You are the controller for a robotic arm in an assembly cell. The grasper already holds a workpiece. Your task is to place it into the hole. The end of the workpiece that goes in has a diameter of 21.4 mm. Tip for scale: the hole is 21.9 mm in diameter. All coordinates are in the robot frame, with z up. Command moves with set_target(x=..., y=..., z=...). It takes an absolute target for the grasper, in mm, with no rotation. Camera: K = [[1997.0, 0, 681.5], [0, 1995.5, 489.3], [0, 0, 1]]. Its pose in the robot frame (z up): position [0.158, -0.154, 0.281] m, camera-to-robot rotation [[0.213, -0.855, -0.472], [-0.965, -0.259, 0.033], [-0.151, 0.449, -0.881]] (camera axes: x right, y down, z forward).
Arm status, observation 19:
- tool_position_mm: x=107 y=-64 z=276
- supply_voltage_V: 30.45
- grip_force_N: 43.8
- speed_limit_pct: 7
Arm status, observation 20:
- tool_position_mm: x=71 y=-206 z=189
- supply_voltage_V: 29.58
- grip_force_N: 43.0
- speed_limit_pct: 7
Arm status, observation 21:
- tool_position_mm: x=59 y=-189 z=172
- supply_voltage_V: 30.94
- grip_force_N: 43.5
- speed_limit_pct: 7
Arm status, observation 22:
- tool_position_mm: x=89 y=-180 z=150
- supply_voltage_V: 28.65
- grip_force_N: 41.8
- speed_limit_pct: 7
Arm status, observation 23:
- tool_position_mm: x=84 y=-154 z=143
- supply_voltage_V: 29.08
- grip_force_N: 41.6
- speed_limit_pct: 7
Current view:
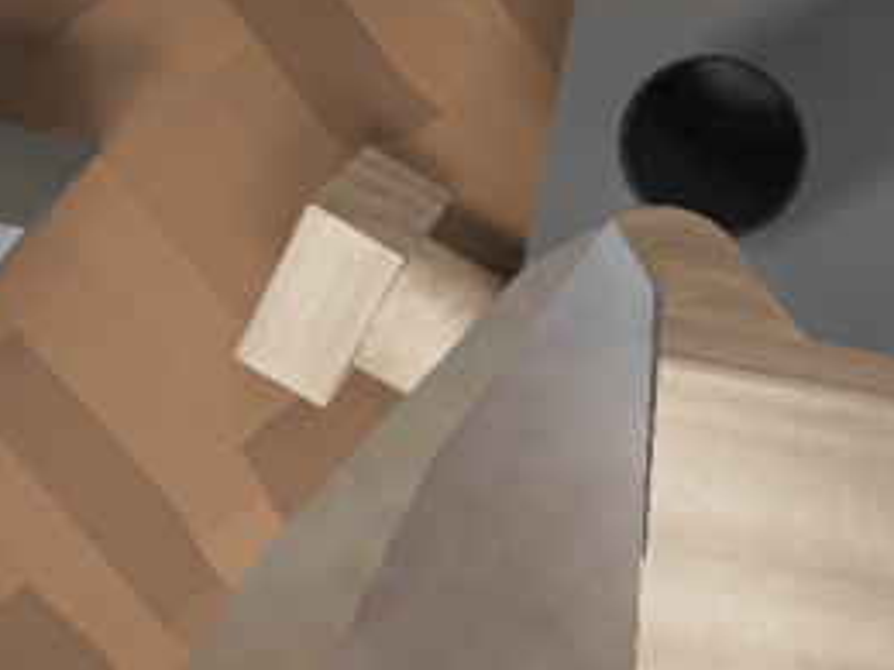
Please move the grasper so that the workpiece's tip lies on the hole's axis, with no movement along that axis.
set_target(x=92, y=-154, z=143)
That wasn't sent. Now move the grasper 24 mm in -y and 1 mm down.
set_target(x=84, y=-178, z=142)
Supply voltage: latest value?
29.08 V
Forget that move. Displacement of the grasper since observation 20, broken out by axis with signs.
x=13 y=52 z=-46
